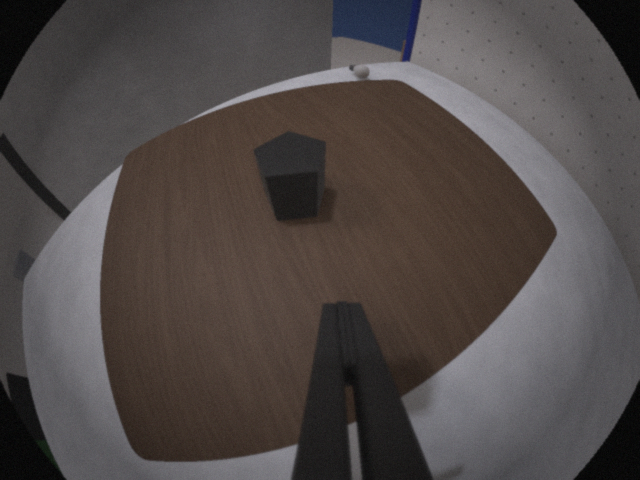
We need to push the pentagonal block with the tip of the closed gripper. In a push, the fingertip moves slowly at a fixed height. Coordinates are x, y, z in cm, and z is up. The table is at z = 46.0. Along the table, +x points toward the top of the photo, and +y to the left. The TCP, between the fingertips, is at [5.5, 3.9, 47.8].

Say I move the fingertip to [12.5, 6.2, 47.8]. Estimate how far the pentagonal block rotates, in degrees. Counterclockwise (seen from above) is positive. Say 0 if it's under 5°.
0
